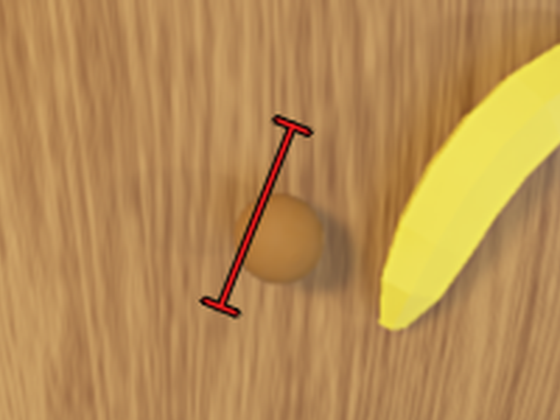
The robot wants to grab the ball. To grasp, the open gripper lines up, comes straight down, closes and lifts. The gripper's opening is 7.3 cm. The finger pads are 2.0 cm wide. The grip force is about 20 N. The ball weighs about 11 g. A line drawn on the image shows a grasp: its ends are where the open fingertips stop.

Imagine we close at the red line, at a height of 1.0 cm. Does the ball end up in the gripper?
Yes.
